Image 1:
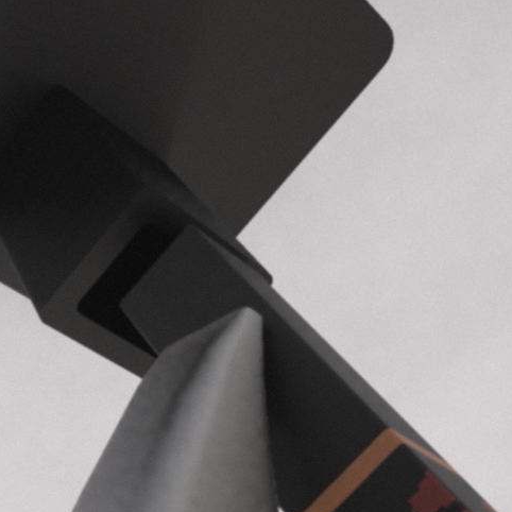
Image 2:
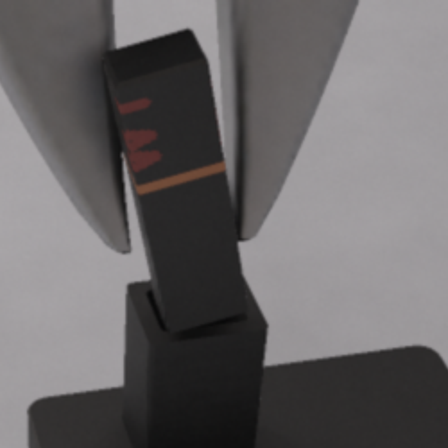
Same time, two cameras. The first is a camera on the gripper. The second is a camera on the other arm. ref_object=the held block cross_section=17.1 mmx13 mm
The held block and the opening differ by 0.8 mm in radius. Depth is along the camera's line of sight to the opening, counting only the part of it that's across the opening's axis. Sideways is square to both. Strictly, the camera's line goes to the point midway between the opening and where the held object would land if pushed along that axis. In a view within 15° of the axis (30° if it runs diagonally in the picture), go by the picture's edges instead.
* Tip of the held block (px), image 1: (189, 286)
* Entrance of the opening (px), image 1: (161, 297)
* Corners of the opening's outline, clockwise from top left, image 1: (147, 219), (244, 287), (173, 368), (72, 309)
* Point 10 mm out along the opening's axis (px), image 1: (192, 340)
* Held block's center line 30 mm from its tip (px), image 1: (340, 454)
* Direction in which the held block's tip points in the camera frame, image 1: [-0.47, -0.57, 0.68]
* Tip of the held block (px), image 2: (201, 306)
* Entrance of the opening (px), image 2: (196, 305)
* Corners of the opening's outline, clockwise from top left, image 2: (144, 290), (229, 279), (249, 320), (161, 332)
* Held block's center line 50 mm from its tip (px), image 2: (162, 98)
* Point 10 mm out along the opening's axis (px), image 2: (198, 266)
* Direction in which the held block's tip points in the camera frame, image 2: [0.21, 0.70, 0.68]
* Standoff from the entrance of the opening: 2.7 mm
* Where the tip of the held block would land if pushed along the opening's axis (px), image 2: (200, 316)
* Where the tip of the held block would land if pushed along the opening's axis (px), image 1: (180, 275)
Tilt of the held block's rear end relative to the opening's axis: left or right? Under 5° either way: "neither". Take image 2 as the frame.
Left
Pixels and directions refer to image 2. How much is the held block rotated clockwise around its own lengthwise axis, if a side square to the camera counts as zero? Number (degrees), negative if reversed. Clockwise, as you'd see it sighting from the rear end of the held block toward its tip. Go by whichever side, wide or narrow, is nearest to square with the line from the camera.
-7
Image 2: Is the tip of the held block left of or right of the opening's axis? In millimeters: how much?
Right, 1.1 mm
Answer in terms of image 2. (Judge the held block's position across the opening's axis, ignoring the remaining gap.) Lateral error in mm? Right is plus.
1.1 mm
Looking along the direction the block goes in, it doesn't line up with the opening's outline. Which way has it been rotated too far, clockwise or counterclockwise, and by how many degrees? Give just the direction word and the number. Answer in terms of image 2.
clockwise 2
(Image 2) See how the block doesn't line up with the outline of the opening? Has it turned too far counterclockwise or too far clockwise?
clockwise
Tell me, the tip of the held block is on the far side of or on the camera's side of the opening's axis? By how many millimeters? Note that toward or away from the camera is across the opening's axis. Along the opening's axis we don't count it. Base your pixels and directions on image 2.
Camera's side, 3.7 mm
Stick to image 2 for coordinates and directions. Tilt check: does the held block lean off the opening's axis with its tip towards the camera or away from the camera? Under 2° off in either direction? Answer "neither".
Away
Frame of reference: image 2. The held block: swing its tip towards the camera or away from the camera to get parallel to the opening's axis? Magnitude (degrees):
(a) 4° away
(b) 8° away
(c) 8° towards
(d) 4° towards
d
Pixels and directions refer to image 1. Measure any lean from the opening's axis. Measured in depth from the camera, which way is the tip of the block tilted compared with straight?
Toward the camera
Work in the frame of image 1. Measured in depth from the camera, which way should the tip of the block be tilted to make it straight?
Away from the camera
